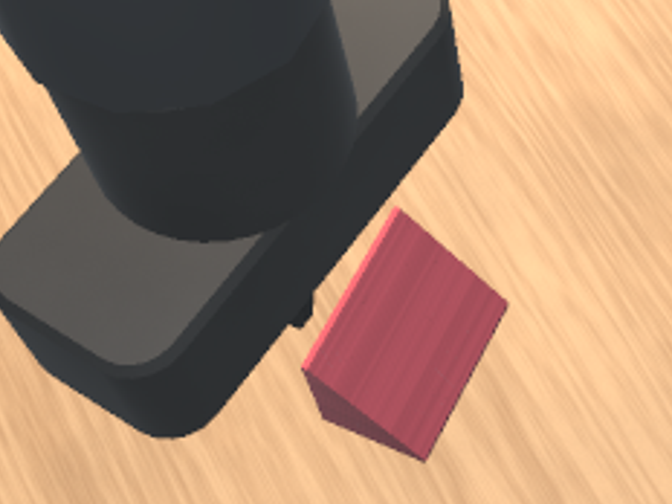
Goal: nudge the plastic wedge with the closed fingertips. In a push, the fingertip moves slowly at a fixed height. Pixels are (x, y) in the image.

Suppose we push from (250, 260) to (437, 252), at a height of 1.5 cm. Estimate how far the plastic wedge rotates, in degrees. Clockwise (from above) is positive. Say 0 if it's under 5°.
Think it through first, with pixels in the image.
In the image, it goes mostly right.
The center of mass is at (397, 336).
The push's line passes above the center of mass.
Pushing right, above the center of mass, turns it clockwise.
Answer: 21
